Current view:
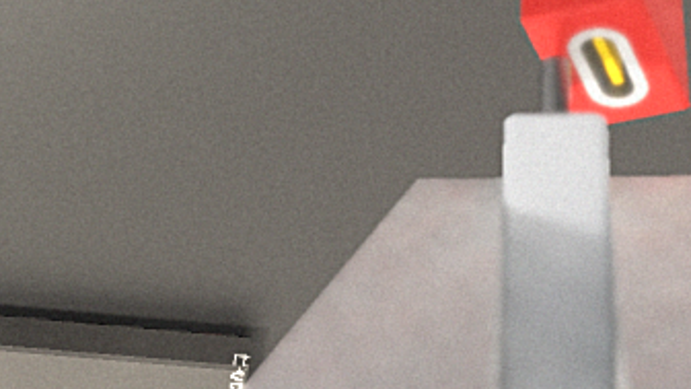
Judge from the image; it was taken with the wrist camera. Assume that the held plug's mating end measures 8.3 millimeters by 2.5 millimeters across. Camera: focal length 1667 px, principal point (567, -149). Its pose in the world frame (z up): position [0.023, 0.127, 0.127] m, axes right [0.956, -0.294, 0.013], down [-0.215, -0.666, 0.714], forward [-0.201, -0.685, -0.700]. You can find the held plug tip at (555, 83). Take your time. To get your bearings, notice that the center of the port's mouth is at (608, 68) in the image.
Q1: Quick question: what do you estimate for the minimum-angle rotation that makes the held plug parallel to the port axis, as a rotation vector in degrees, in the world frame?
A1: [0, 0, 0]
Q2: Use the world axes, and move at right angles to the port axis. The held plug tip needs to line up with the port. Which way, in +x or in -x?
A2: +x
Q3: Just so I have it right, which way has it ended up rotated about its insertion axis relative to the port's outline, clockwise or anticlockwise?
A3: Clockwise
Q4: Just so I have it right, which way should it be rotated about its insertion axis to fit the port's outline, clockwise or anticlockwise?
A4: Anticlockwise
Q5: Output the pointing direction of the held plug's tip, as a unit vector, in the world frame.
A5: [0.00, 0.00, -1.00]
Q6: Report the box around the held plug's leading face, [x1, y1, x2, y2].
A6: [539, 53, 570, 113]
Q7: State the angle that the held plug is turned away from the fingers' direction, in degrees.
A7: 29.4
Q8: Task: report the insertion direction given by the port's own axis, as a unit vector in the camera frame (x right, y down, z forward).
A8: [-0.01, -0.71, 0.70]
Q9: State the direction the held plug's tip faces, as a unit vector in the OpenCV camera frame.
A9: [-0.01, -0.71, 0.70]
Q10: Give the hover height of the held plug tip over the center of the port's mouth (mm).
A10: 1.8
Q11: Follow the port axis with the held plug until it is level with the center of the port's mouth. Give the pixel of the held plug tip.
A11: (555, 66)
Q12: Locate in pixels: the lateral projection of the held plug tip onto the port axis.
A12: (608, 85)
